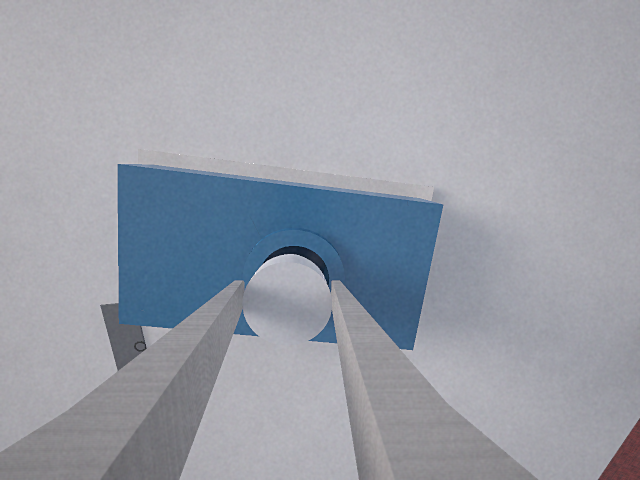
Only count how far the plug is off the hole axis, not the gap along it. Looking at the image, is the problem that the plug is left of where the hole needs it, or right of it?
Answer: It's left of it.
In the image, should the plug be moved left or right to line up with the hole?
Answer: Right
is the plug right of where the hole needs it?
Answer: no
